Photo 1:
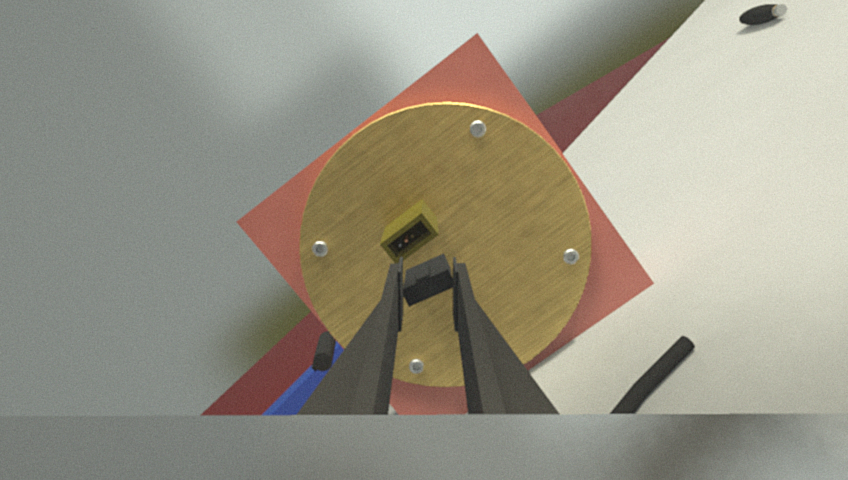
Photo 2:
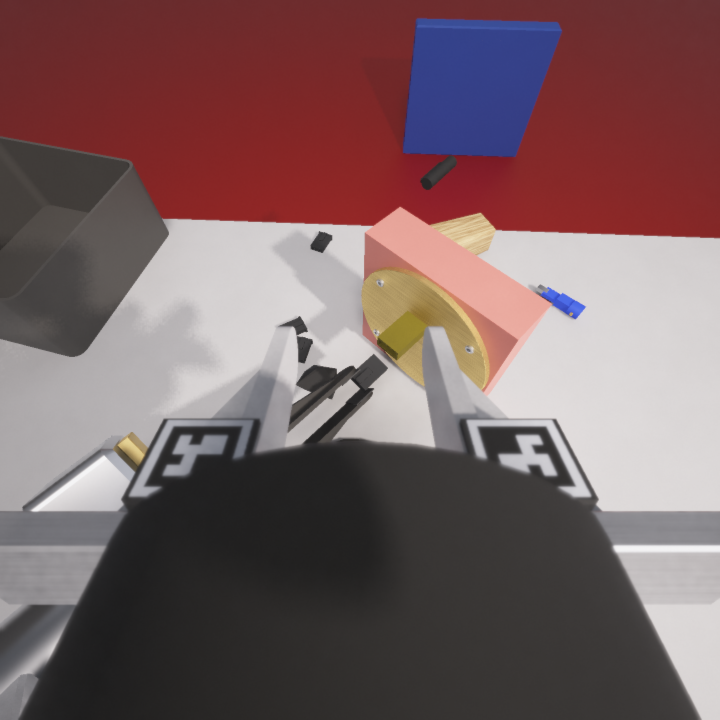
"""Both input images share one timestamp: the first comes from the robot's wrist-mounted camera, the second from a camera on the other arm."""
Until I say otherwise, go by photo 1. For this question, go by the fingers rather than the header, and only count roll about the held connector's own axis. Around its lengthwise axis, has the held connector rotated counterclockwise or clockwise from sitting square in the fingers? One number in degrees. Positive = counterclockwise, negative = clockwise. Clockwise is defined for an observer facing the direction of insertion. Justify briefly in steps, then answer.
Across its tip, its midline runs from [409, 276] to [447, 260]
Square in the fingers, that would run from [407, 268] to [448, 268]
So it's rolled about 24° counterclockwise
So: 24
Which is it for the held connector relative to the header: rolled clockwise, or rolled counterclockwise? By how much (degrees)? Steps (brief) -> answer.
Across its tip, its midline runs from [409, 276] to [447, 260]
Matched to the header, that would run from [411, 280] to [444, 256]
So it's rolled about 13° clockwise
So: Clockwise, 13°
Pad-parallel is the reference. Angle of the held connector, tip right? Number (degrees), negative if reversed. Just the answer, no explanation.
0
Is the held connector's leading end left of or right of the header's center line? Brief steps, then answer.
Tip at [428, 268], header at [409, 239]
Gap along the axis ≈ 5.2 mm
Pushed straight in, it lands at [428, 264]
Its miss has a component of 18.9 px right
Scale that way ≈ 3.14 px/mm
Offset = 18.9 / 3.14 = 6.0 mm
So: Right
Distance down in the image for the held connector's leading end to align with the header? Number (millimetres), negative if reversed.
-8.1
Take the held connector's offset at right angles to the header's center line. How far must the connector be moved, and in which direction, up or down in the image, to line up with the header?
8.1 mm up
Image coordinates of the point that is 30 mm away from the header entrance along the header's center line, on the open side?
[406, 263]
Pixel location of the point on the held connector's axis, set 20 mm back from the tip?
[428, 287]
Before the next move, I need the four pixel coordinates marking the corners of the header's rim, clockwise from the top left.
[386, 245], [420, 219], [431, 233], [397, 258]
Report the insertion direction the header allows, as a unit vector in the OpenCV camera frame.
[-0.01, -0.23, 0.97]
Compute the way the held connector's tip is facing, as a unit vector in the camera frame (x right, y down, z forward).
[-0.01, -0.23, 0.97]
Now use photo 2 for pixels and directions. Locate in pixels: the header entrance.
[387, 348]
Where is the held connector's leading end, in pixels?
[380, 361]
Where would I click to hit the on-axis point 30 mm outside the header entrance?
[352, 379]
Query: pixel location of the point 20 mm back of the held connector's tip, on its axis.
[358, 382]
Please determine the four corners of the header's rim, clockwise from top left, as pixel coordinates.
[379, 339], [395, 353], [394, 357], [378, 344]
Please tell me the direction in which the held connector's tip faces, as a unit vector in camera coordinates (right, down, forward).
[0.70, -0.62, 0.36]
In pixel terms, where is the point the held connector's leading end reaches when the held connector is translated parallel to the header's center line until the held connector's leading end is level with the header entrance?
[386, 356]
